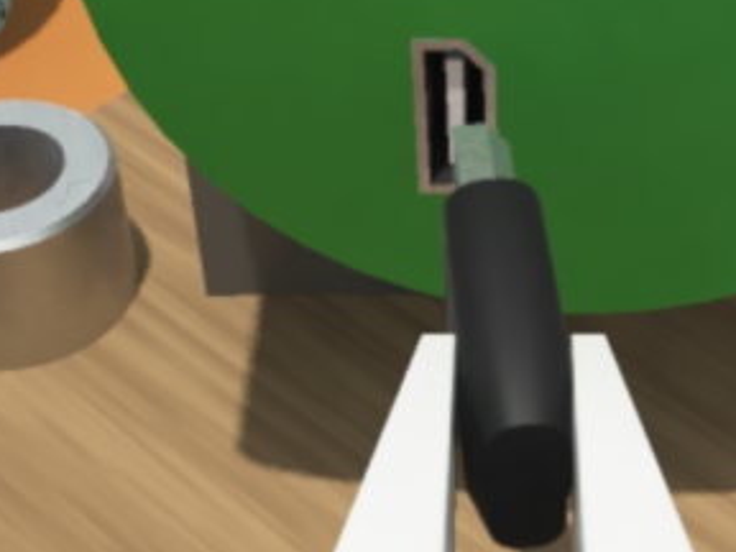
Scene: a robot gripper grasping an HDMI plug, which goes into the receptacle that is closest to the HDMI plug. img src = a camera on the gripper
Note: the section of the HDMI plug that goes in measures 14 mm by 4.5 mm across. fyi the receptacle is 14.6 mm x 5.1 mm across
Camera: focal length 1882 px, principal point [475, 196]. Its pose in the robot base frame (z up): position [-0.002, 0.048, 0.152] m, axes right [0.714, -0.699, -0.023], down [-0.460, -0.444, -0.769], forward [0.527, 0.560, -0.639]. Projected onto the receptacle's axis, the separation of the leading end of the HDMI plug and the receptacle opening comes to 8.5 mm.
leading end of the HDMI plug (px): [481, 192]
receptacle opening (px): [455, 118]
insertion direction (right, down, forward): [0.02, -0.64, 0.77]
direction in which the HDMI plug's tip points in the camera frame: [-0.09, -0.60, 0.80]
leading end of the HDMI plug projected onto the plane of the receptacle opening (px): [482, 129]

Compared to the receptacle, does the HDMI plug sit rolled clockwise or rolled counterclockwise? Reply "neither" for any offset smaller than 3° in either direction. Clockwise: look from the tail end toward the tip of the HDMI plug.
neither

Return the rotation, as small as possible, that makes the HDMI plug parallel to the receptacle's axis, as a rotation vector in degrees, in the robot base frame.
[2, -2, -6]

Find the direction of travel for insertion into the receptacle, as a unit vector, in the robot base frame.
[0.71, 0.70, 0.00]

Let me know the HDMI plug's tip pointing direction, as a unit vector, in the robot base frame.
[0.63, 0.77, -0.05]

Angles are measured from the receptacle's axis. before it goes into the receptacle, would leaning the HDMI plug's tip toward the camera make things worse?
no

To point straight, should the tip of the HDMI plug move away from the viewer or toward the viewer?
toward

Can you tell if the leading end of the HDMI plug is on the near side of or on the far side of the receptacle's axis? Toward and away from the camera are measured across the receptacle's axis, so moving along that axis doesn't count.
far side

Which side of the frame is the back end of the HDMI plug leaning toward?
Right

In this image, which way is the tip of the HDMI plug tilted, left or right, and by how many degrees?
Left, 5.9 degrees
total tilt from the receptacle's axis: 6.7°
